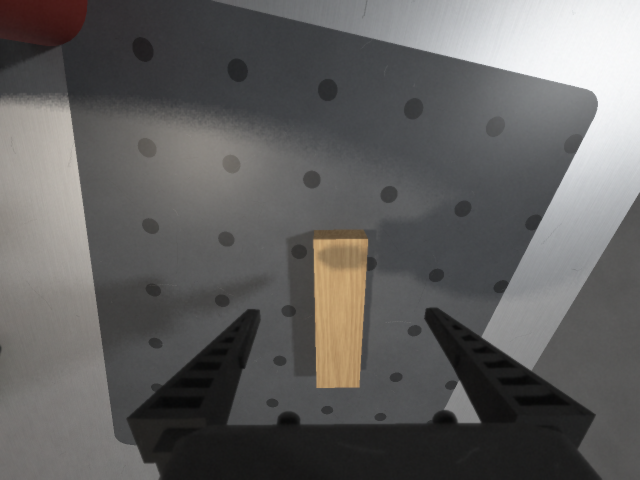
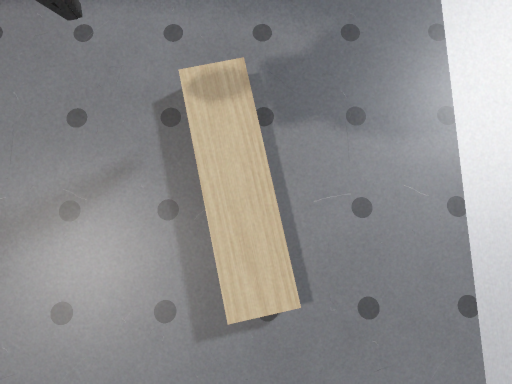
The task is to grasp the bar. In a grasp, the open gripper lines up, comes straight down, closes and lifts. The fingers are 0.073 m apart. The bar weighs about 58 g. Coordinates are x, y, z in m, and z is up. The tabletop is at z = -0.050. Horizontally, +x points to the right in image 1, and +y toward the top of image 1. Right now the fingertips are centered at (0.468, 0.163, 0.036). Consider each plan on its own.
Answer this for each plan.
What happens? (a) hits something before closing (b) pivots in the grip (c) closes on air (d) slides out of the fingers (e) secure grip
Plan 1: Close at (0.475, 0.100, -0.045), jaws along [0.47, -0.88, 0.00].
a
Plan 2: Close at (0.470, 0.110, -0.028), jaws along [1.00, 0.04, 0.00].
c
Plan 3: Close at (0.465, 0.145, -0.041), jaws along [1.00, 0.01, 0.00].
e
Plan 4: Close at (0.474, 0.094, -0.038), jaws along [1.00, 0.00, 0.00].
e
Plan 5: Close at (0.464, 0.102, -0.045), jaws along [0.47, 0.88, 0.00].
a
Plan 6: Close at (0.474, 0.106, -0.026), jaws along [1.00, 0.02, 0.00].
c
